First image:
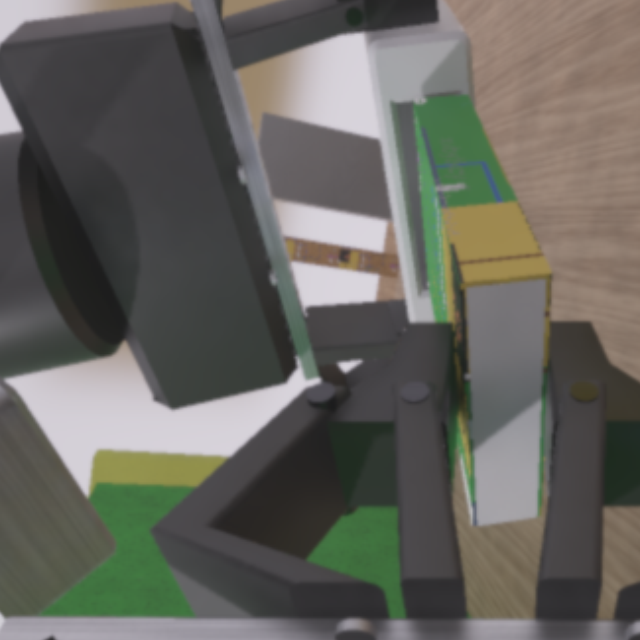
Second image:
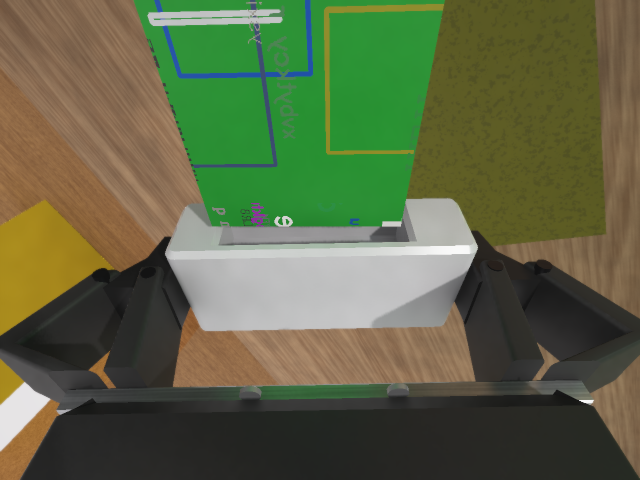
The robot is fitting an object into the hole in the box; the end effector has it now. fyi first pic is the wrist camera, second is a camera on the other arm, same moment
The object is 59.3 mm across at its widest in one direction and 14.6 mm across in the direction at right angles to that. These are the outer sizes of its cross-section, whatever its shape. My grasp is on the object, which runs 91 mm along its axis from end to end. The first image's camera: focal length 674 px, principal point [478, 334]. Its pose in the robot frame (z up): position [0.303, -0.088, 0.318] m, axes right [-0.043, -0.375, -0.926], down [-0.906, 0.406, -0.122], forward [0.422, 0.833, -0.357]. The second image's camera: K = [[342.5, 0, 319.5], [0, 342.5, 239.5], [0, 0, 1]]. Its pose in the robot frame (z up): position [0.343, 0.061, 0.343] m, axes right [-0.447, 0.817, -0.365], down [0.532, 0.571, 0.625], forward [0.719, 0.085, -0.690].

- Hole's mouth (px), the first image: [437, 204]
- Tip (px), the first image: [446, 200]
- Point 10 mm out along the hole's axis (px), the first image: [442, 219]
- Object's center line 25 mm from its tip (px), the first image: [458, 241]
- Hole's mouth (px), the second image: [313, 222]
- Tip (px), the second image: [306, 211]
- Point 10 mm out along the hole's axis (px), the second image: [312, 198]
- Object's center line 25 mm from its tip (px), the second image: [301, 142]
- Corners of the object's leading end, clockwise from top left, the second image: [222, 197], [394, 197], [400, 226], [212, 226]
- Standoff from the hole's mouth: 2.9 mm
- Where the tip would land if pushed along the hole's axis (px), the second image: [307, 218]
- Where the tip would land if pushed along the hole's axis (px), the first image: [445, 196]
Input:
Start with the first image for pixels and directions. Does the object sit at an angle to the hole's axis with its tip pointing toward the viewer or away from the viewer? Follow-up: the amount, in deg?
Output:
Away, 1°
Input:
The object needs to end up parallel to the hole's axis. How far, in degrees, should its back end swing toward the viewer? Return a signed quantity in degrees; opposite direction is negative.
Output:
-1
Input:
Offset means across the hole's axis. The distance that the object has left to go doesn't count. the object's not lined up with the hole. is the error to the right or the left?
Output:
to the right
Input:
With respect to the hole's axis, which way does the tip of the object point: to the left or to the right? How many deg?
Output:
Right, 1°
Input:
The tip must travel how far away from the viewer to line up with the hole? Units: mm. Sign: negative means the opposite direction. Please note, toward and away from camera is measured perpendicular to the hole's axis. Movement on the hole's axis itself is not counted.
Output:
1.8
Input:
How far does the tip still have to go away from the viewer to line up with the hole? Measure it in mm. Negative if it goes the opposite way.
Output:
1.8
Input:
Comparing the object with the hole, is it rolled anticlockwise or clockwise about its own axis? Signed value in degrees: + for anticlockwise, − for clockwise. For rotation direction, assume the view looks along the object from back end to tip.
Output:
-2
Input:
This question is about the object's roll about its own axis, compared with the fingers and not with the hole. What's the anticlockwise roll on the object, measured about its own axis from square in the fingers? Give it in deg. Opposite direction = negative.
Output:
0
